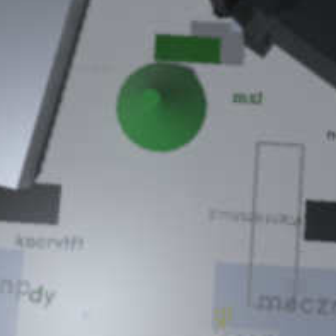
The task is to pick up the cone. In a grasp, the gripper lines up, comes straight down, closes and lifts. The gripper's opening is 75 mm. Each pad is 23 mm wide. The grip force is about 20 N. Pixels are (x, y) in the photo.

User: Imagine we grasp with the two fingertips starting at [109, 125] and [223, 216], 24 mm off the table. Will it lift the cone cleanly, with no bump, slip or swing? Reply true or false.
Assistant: false
